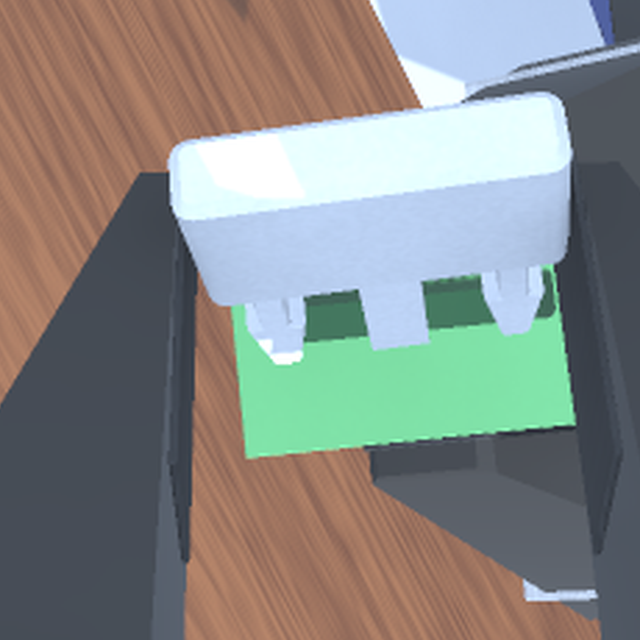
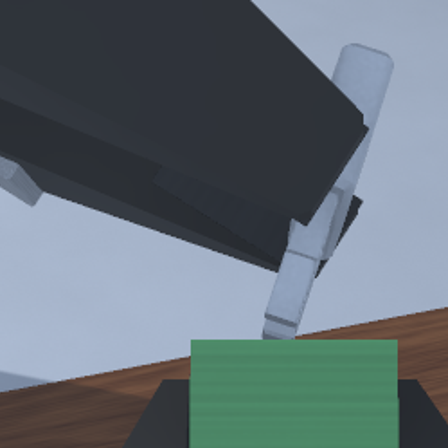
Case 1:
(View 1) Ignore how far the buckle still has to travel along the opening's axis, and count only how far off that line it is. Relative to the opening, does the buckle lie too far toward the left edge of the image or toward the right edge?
It lies too far toward the left edge.
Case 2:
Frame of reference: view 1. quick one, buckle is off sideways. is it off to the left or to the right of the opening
to the left
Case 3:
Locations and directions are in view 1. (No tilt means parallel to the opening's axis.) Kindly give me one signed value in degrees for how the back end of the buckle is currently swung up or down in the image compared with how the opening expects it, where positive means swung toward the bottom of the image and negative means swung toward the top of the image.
-18°
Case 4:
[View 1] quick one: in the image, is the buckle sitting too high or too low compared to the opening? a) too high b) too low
b
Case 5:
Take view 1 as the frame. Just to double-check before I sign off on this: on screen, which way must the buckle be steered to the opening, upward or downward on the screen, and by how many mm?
Upward, 2.4 mm
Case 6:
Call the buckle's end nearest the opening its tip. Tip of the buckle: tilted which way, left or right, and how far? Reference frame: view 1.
6° to the right
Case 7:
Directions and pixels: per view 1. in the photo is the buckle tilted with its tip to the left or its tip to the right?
right
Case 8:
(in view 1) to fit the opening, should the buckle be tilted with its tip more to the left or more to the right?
left
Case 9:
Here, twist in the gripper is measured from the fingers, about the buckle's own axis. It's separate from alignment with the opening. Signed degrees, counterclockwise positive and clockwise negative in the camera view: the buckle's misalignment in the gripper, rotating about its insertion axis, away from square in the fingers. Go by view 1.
4°
